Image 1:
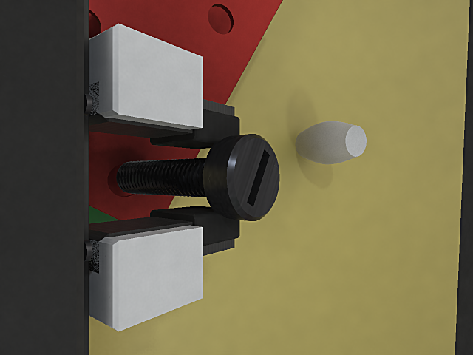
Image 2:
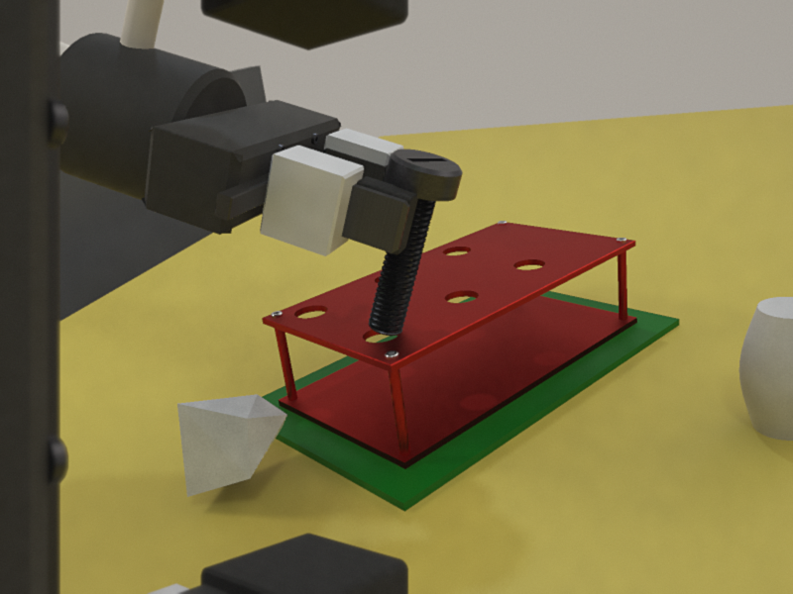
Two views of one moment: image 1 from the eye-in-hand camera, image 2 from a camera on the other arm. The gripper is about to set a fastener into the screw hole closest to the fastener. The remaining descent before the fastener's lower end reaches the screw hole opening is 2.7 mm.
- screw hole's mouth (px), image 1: (124, 180)
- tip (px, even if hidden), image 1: (129, 177)
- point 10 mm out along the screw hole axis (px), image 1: (129, 181)
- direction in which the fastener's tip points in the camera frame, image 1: [-0.78, 0.00, 0.63]
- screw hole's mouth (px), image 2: (380, 334)
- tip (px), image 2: (384, 327)
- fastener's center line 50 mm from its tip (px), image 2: (411, 223)
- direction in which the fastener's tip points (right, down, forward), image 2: [-0.23, 0.89, 0.40]
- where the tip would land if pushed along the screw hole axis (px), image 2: (385, 333)
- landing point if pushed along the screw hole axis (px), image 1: (128, 177)
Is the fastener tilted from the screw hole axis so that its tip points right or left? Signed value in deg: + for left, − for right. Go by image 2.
20
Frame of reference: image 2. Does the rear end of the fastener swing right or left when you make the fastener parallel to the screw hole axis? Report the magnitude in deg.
left, 20°
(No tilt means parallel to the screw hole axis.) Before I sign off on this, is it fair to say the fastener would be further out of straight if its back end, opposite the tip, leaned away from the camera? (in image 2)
No
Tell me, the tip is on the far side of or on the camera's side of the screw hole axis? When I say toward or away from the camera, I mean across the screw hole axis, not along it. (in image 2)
far side
